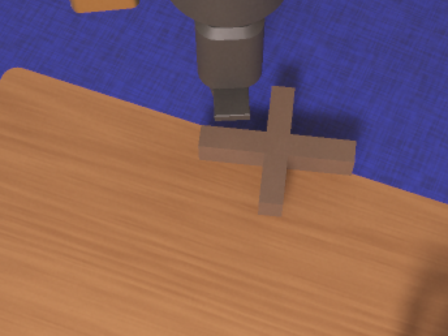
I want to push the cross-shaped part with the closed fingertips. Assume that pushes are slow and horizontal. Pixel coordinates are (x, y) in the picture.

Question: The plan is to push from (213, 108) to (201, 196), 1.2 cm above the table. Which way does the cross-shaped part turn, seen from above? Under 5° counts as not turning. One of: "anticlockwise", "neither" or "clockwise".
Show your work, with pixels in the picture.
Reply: In the picture, it goes mostly down.
The center of mass is at (276, 150).
The push's line passes left of the center of mass.
Pushing down, left of the center of mass, turns it counterclockwise.
Answer: anticlockwise
